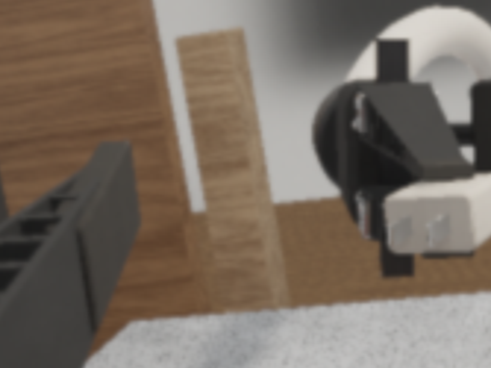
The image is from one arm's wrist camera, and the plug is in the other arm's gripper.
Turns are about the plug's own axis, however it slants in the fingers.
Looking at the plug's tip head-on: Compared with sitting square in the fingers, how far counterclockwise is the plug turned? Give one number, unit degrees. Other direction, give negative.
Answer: 5.7
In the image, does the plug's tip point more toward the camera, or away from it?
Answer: Toward
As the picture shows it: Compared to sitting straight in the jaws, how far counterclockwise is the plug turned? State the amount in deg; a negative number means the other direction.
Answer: 5.7
